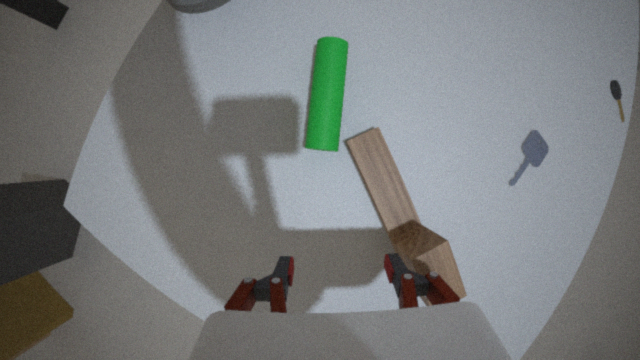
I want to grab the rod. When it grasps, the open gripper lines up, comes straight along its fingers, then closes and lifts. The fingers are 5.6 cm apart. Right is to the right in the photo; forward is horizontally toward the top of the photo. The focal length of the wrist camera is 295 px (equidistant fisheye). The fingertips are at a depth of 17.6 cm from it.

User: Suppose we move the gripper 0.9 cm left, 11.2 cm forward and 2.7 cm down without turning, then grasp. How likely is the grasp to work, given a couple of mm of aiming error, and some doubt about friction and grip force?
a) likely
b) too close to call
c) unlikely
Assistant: c
